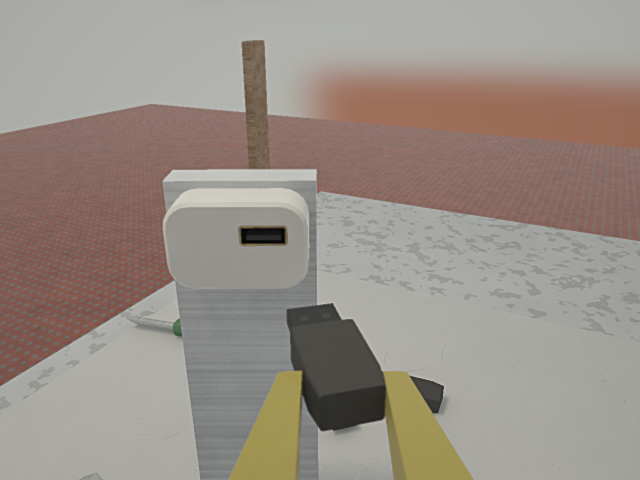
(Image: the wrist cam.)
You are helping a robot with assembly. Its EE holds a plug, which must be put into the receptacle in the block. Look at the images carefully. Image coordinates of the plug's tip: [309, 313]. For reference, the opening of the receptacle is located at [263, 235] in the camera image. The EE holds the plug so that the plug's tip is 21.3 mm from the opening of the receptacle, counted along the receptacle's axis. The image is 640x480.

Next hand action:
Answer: Swing the plug's rear end 14° to the left and 2° away from the viewer, pivoting on its tip. Move the plug 15 mm to the left and 10 mm toward the viewer. Then slide it straight in.
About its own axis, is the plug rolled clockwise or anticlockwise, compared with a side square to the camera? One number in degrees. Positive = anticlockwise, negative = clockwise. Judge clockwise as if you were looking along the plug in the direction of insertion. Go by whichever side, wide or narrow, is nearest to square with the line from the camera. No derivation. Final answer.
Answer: -20
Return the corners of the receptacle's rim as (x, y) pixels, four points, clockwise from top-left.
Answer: [240, 227], [285, 227], [285, 244], [241, 244]
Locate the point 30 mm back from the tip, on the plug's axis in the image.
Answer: [344, 389]
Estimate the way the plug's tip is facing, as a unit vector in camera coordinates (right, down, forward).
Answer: [-0.25, -0.38, 0.89]
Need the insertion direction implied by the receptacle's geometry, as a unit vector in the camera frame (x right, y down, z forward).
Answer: [0.00, -0.40, 0.92]
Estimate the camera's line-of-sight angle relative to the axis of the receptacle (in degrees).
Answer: 24°
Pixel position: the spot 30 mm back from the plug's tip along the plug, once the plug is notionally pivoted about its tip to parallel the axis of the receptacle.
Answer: [307, 392]
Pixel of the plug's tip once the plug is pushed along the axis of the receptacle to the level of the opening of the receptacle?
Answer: [311, 274]
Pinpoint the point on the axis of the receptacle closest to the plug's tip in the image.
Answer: [254, 270]
